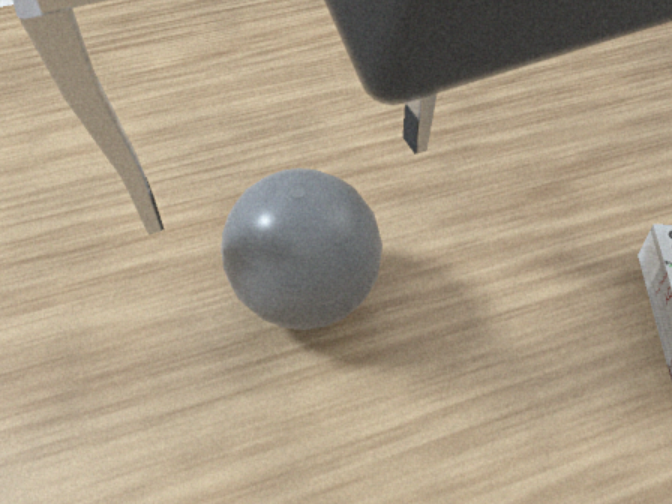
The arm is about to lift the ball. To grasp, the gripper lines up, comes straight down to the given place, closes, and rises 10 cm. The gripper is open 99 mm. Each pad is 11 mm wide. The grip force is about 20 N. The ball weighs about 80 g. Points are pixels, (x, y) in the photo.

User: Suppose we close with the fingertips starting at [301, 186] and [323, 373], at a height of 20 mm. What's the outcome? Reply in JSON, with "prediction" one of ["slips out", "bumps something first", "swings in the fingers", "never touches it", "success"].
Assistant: {"prediction": "success"}
